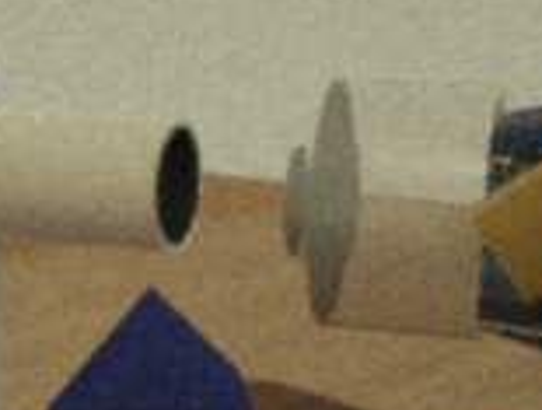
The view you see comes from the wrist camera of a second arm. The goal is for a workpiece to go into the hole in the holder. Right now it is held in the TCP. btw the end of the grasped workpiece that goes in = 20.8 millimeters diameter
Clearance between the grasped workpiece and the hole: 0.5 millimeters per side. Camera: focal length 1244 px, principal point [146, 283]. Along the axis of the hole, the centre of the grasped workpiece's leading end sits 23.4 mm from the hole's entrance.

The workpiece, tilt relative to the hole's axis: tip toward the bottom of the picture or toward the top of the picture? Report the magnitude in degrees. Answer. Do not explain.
down, 0.5°
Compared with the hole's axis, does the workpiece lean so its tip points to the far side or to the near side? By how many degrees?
near side, 4.3°
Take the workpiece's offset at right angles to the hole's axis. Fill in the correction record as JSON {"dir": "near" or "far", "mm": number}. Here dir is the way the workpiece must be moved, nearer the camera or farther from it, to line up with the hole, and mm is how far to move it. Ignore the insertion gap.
{"dir": "far", "mm": 3.9}
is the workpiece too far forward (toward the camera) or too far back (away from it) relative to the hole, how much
too far forward, 3.9 mm
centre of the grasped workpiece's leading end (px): [296, 199]
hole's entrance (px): [179, 186]
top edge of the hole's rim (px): [183, 126]
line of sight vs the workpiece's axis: 78.1°
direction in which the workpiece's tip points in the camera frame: [-0.95, -0.08, 0.32]
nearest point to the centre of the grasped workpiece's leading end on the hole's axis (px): [303, 195]
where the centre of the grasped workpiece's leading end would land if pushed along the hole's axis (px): [170, 190]
